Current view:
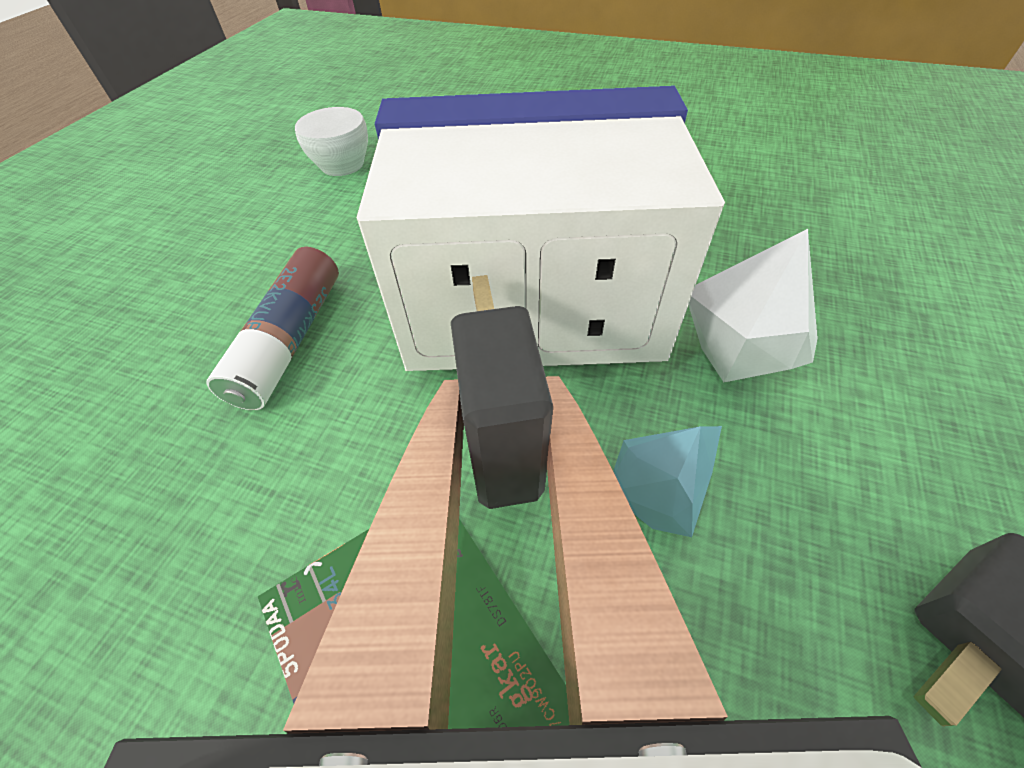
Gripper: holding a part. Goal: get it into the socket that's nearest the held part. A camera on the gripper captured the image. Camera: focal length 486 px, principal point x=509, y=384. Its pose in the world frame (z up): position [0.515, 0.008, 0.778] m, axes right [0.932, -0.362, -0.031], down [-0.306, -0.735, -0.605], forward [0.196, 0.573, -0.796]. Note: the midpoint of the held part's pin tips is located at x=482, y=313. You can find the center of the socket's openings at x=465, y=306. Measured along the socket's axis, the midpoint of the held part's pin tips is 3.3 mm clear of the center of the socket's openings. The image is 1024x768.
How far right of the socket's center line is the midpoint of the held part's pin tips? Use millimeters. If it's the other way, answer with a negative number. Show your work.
Tip at x=482, y=313, socket at x=465, y=306
Gap along the axis ≈ 3.3 mm
Pushed straight in, it lands at x=482, y=305
Its miss has a component of 17.7 px right
Scale that way ≈ 3.56 px/mm
Offset = 17.7 / 3.56 = 5.0 mm
Answer: 5.0

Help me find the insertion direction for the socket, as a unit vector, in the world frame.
[0.34, 0.94, 0.00]

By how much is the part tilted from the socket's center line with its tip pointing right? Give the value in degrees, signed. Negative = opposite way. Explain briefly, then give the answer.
Tip at x=482, y=313
30 mm back along its center line: x=499, y=402
If it were straight, that would be at x=481, y=401
The difference has a component of 18.0 px right
At about 4.15 px/mm, that's 18.0 / 4.15 = 4.3 mm
Its rear end leans asin(4.3 / 30) = 8° that way, so its tip points left
Answer: -8

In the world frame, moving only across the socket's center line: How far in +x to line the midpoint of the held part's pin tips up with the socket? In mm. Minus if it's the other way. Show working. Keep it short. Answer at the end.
Move right ≈ -5.0 mm, along [0.93, -0.34, -0.11]
Move away from the camera ≈ 0.6 mm, along [-0.10, 0.04, -0.99]
x: -5.0 × 0.93 + 0.6 × -0.1 = -4.7 mm
Answer: -4.7

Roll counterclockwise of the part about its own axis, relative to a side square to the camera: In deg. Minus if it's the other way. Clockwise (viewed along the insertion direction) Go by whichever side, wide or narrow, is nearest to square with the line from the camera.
-4

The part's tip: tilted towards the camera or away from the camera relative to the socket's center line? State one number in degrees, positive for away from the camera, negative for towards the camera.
-1
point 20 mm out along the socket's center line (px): x=462, y=360
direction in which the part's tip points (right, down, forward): [-0.17, -0.80, 0.57]
